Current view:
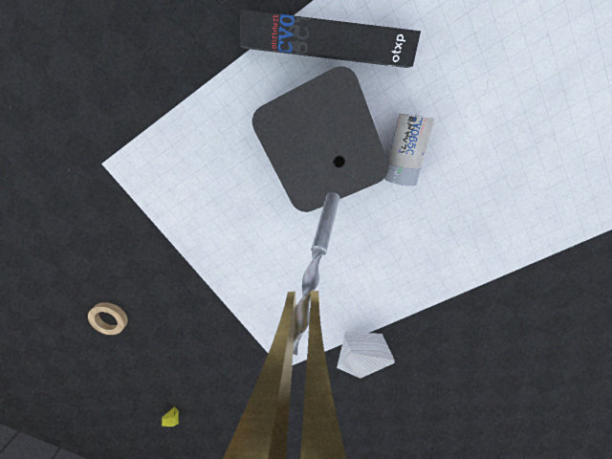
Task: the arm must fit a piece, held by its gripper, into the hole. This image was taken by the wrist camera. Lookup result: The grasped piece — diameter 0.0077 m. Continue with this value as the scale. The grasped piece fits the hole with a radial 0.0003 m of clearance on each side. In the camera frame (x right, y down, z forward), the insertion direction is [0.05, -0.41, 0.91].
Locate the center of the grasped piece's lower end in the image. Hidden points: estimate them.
(333, 196)
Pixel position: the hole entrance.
(339, 161)
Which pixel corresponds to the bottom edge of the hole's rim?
(339, 167)
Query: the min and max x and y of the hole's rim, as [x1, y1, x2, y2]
[333, 156, 344, 167]
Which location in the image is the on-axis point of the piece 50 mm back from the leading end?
(313, 271)
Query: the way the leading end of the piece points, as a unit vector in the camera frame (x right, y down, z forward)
[0.24, -0.75, 0.62]
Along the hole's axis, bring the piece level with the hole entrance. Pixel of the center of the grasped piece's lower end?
(330, 168)
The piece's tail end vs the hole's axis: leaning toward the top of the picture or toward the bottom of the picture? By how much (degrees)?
Down, 25°
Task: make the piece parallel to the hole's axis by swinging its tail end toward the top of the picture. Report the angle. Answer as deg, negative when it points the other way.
+25
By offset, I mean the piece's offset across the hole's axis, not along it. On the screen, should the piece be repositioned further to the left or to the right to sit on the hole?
It should be repositioned further to the right.
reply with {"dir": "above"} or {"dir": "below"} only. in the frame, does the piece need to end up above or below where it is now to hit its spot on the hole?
{"dir": "above"}
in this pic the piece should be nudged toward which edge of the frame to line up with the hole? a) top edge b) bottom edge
a
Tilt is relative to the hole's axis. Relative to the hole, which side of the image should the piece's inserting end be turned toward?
Left
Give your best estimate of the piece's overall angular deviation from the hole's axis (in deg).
28°
